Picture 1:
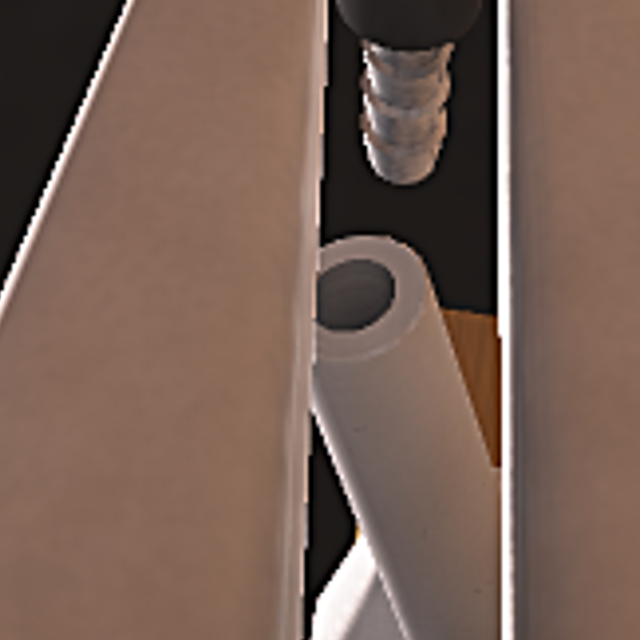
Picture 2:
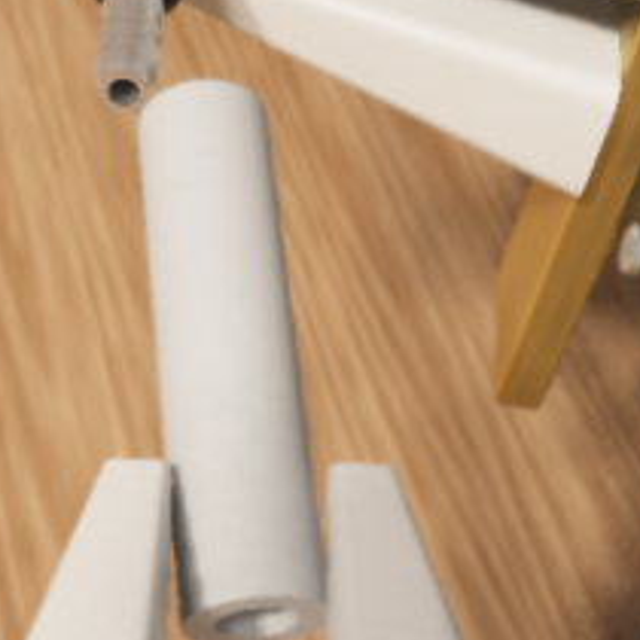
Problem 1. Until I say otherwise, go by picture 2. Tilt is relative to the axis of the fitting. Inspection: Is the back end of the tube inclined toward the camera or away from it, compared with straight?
The back end is inclined 14.8° away from the camera.
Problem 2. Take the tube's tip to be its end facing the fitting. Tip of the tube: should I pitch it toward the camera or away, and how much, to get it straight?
Away, 14.8°
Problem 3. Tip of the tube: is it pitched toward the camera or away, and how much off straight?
Toward, 14.8°
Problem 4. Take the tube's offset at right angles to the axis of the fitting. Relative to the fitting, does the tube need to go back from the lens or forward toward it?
Back from the lens, 2.9 mm.
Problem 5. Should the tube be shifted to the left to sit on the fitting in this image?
Yes
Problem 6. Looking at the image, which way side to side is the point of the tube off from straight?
Left
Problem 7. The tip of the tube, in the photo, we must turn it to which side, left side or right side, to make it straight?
right
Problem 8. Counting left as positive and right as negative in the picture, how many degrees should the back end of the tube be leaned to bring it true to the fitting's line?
8.2°
